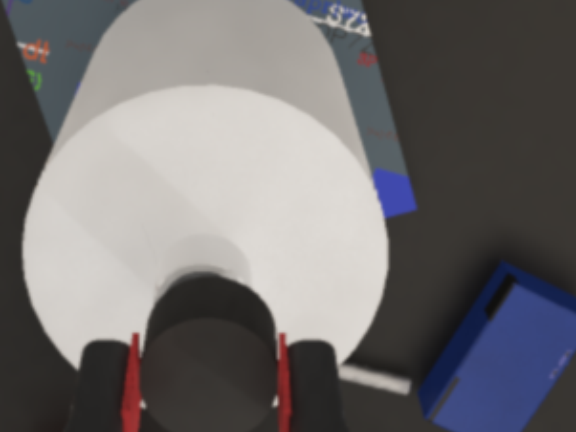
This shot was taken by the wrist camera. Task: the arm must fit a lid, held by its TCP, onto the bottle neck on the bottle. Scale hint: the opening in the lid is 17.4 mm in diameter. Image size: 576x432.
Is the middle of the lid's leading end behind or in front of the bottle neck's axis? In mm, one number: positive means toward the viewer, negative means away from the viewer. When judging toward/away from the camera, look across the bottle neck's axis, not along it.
-0.8
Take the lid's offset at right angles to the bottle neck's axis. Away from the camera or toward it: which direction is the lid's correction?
Toward the camera.
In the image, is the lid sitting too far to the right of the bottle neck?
Yes
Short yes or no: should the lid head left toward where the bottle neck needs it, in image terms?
Yes
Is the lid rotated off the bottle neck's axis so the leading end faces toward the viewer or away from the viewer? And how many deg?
0°
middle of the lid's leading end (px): (211,334)
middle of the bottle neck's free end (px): (202,308)
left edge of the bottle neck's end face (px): (152,306)
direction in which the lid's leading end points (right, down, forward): [0.01, -0.29, 0.96]
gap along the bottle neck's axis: 6.9 mm
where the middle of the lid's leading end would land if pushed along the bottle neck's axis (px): (212,313)
